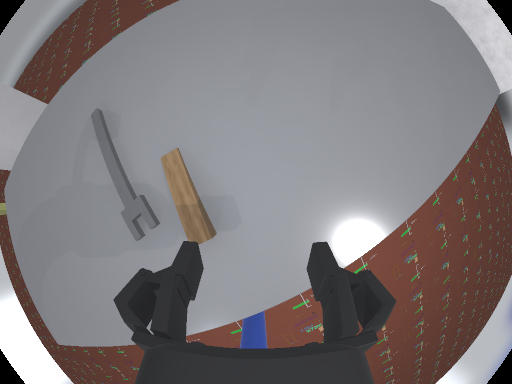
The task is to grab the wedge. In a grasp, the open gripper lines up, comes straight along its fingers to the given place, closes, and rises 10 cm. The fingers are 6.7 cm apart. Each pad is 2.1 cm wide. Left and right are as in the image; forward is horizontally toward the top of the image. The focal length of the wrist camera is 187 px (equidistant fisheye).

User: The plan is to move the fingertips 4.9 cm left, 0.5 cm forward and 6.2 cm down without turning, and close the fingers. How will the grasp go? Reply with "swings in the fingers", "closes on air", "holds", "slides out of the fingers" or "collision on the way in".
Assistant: holds

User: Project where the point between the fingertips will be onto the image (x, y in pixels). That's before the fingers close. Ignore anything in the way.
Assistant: (203, 230)

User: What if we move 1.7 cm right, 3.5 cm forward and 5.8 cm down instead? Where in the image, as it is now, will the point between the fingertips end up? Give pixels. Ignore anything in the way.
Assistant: (274, 199)

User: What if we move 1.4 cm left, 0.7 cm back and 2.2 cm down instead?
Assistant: (236, 257)

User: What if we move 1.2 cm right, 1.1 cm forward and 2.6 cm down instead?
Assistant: (271, 232)

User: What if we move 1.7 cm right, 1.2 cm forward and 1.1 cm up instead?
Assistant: (285, 243)

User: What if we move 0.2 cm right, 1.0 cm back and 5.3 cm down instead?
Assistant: (257, 249)

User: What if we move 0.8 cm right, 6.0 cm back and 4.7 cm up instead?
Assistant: (270, 383)

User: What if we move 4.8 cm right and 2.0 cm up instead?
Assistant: (343, 264)

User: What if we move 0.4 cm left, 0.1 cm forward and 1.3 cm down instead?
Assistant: (248, 250)
